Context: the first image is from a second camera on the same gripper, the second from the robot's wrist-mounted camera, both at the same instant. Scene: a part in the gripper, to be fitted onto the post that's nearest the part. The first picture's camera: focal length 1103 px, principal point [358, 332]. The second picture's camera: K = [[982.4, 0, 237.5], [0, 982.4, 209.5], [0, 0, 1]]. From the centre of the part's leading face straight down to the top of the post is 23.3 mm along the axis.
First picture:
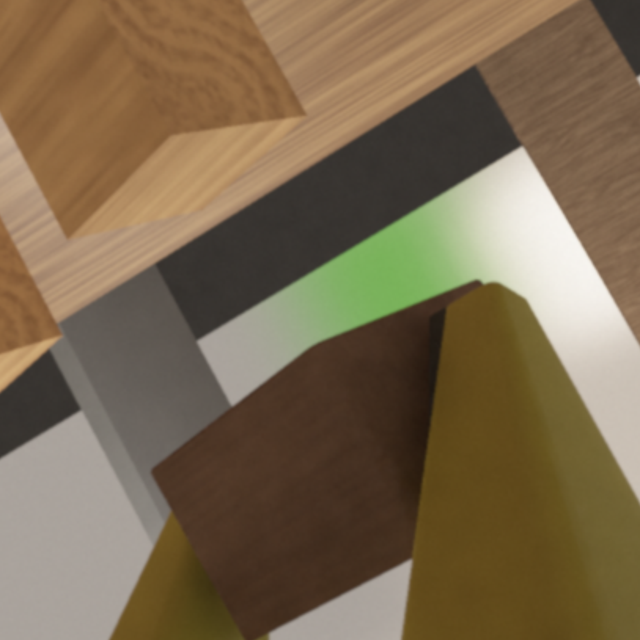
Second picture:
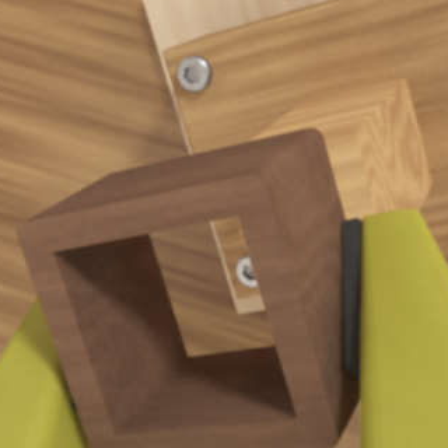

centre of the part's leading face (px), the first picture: [317, 372]
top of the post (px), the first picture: [188, 177]
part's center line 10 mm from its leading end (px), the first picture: [369, 460]
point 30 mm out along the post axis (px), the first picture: [333, 441]
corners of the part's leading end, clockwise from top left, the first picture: [144, 473], [313, 343], [484, 275], [319, 393]
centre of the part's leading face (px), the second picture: [240, 265]
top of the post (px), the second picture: [304, 215]
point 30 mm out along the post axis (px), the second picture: [234, 296]
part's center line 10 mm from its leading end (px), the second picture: [207, 298]
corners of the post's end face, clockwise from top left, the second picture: [220, 162], [353, 132], [390, 269], [258, 291]
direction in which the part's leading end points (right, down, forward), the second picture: [0.35, -0.30, 0.89]
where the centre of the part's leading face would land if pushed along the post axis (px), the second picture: [293, 207]
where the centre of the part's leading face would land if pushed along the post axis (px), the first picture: [205, 169]
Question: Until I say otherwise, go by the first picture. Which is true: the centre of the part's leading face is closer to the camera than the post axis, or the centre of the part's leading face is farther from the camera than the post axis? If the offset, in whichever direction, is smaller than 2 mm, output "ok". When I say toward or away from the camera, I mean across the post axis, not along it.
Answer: ok
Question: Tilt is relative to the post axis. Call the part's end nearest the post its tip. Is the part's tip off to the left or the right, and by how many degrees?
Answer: The left, 2°
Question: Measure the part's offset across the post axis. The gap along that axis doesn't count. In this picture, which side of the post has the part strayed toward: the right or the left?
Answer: It has strayed toward the right.
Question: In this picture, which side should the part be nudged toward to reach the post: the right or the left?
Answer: It should be nudged toward the left.
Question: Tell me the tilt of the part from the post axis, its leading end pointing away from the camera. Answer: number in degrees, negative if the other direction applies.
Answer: 2
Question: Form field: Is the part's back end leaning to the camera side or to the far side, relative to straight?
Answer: The back end leans 2° to the camera side.
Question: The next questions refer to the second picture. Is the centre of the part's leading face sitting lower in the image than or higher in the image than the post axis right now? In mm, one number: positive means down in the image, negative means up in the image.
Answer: -1.0
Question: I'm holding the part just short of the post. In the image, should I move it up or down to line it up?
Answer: down
